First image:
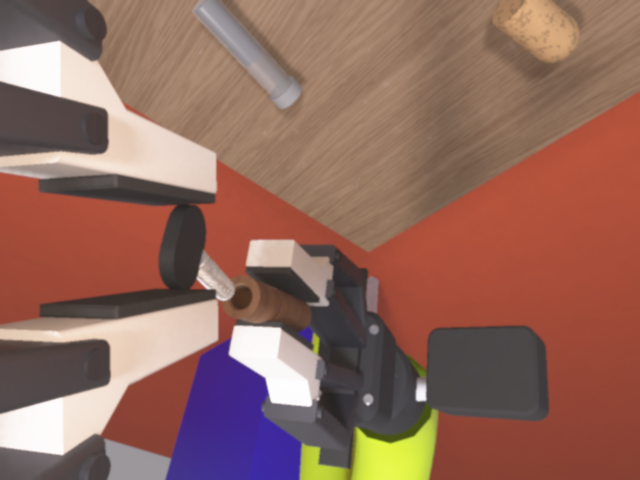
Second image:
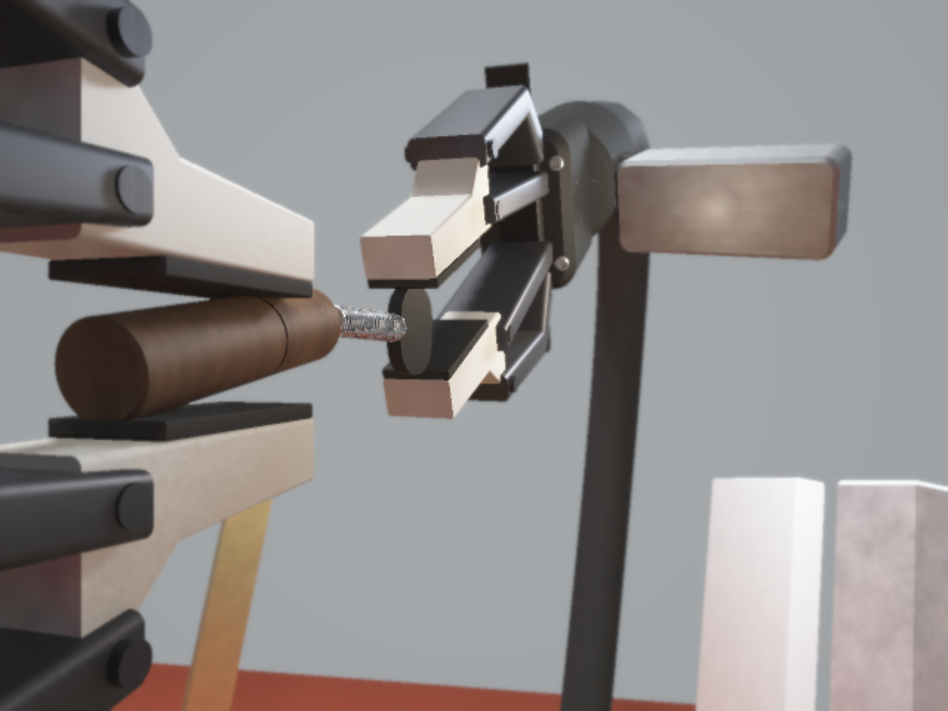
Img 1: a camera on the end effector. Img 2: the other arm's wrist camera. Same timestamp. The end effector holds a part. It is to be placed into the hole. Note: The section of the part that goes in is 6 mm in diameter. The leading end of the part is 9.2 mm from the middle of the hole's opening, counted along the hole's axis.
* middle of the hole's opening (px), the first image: (240, 296)
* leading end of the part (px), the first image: (224, 290)
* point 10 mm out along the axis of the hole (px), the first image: (223, 291)
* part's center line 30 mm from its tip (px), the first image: (181, 244)
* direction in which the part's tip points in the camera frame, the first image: [0.15, 0.43, 0.89]
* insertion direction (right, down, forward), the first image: [0.31, 0.26, 0.92]
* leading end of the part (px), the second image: (330, 320)
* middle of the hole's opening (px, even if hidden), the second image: (306, 324)
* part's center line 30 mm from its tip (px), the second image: (412, 330)
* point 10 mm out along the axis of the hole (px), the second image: (333, 318)
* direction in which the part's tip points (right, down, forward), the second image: [-0.42, -0.03, -0.91]
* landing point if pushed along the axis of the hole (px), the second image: (305, 326)
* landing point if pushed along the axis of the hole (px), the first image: (239, 295)
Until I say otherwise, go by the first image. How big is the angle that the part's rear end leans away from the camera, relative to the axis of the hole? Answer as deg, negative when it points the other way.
-5
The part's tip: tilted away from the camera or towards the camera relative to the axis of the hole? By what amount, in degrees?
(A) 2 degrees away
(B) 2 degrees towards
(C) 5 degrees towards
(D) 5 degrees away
D
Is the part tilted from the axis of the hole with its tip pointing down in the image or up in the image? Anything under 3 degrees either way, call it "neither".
down
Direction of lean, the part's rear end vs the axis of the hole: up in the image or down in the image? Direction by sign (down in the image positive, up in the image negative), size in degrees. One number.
-12
